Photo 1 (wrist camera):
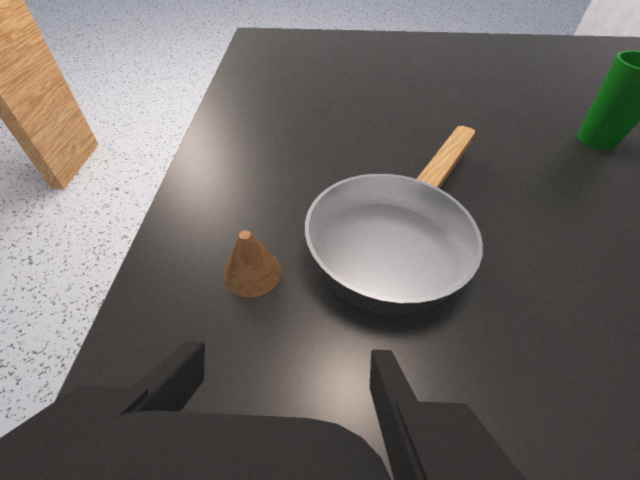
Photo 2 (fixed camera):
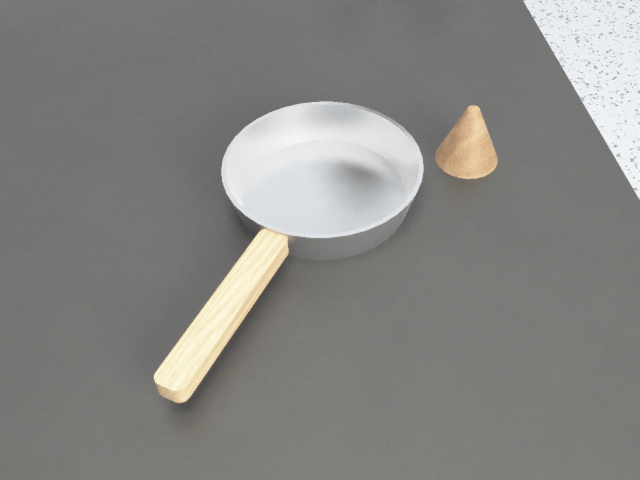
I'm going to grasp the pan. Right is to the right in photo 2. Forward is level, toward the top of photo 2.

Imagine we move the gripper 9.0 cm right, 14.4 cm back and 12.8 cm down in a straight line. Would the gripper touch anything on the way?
Yes
